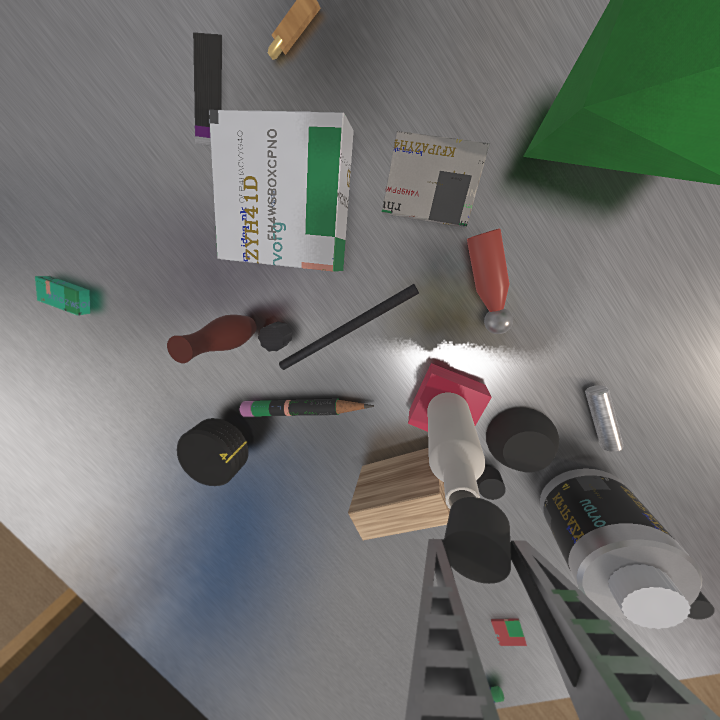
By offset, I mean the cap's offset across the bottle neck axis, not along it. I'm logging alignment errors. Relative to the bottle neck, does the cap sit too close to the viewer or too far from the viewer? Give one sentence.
It sits too close to the viewer.
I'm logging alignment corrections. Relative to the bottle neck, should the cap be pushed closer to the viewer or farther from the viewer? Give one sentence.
It should be pushed farther from the viewer.
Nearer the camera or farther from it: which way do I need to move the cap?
Farther from it.
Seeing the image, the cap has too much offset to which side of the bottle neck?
The right
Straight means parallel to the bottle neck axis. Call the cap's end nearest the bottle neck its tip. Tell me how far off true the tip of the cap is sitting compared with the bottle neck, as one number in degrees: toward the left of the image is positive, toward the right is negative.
-12.6°
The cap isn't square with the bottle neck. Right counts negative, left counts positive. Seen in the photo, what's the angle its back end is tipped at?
12.6°
